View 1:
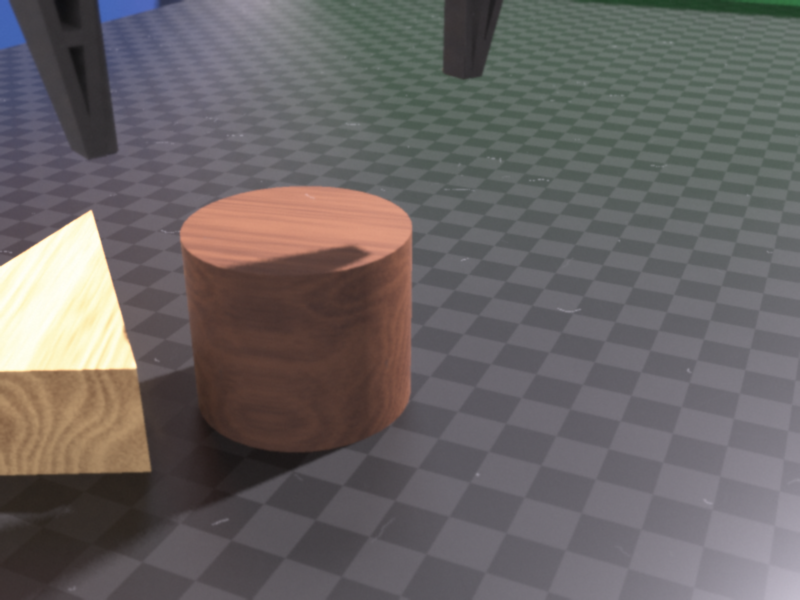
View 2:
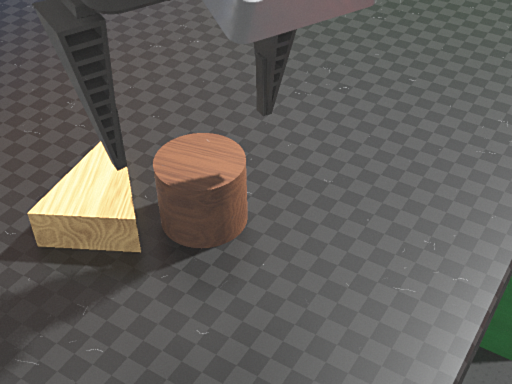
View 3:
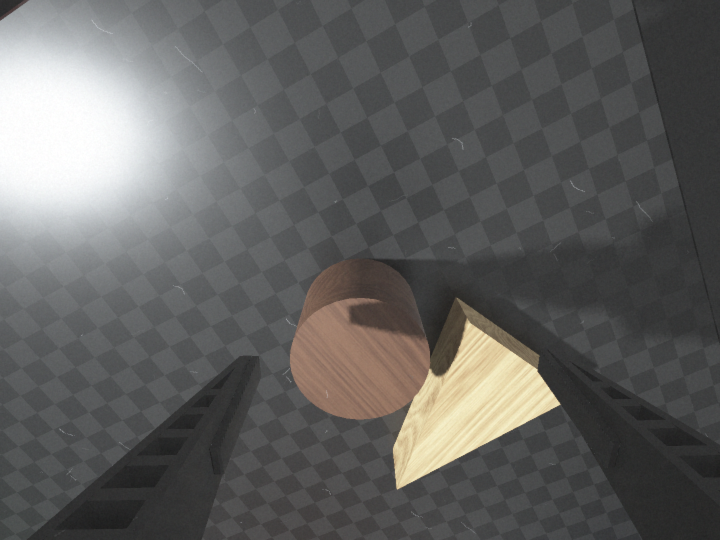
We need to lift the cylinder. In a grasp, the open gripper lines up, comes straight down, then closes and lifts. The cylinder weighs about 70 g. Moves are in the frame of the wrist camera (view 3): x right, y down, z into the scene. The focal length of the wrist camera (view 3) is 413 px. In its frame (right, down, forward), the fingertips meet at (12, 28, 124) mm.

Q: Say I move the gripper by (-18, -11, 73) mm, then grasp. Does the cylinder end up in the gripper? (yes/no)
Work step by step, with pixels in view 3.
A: Open fingertips: (260, 308) and (434, 304)
Their height above the table: 11 mm
Way in: clear.
The fingers overlap it by 36 mm from their tips.
Width at the pads: 55 mm
Once gripped, the pads press on it about 10° from head-on.
Weight: about 70 g
Center of mass: (360, 333), 8 mm horizontally from the middle of where it's gripped
The pads can hold that.
Answer: yes
